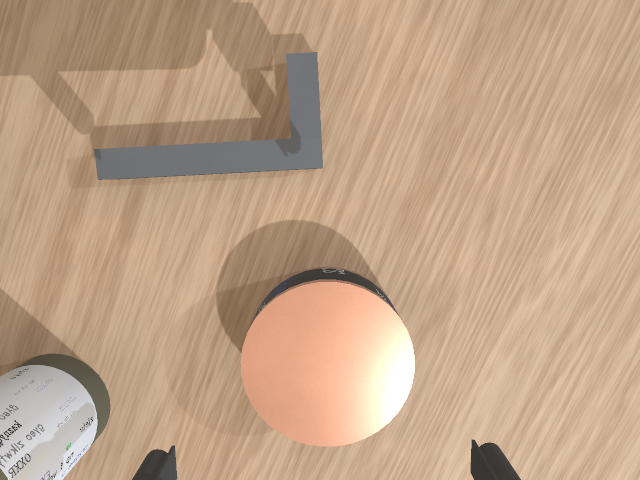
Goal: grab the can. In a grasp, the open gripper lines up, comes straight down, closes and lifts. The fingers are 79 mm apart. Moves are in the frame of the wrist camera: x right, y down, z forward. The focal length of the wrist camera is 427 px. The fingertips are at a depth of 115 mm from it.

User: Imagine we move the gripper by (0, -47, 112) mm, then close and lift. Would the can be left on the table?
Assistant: Yes

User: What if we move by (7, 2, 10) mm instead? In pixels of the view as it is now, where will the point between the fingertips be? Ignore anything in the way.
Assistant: (347, 450)

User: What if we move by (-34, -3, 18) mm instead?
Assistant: (213, 419)

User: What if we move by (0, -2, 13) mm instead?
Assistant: (323, 429)
